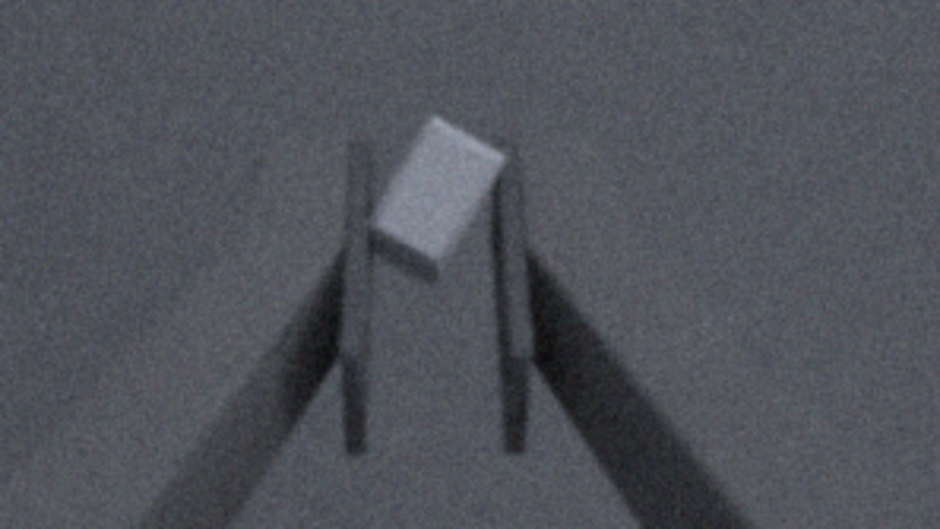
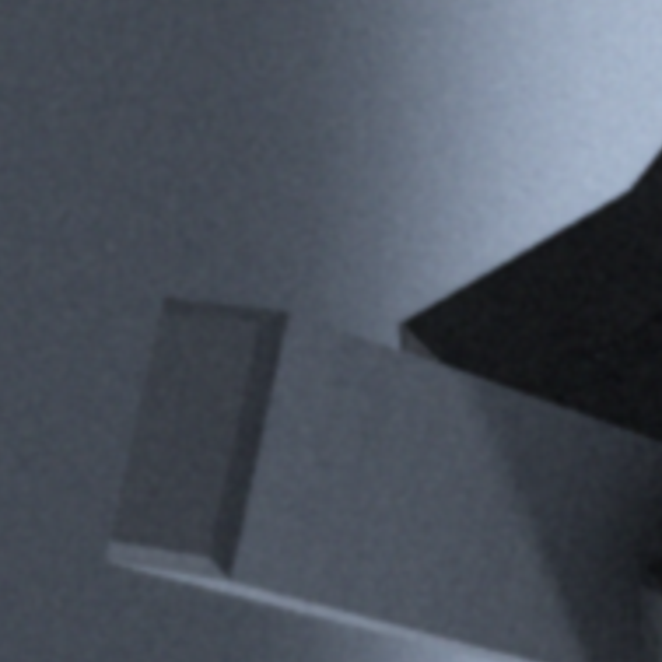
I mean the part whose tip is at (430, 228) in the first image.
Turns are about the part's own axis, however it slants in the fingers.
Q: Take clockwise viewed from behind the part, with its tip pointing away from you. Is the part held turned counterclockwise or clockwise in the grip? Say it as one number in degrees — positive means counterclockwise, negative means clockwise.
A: -30.1
